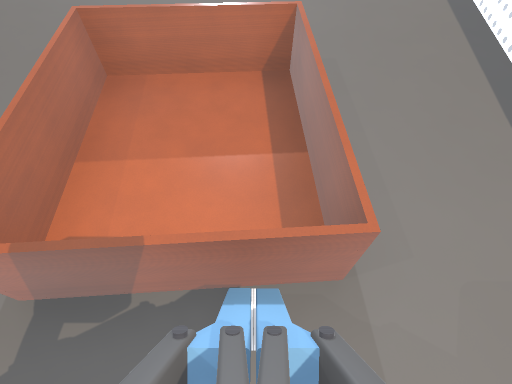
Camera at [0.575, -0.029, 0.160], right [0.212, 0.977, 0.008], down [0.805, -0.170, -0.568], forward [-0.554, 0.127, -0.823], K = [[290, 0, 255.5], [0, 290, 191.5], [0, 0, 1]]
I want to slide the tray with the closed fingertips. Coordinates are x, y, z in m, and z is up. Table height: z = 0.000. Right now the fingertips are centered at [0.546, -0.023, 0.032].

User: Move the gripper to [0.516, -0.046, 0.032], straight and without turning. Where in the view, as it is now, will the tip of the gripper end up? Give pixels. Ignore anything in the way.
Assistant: [190, 252]

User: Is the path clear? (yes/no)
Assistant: no
